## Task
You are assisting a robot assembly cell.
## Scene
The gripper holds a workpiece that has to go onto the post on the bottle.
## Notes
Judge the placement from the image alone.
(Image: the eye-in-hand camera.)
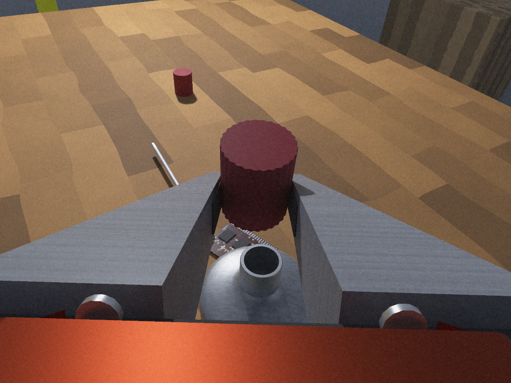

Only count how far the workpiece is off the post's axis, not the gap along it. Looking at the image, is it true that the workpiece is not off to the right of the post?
Yes
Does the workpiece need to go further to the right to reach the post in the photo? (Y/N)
Y
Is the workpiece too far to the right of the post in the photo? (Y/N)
N
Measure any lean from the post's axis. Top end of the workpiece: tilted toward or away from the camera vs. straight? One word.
toward
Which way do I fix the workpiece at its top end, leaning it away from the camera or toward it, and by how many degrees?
Away from the camera, 5°
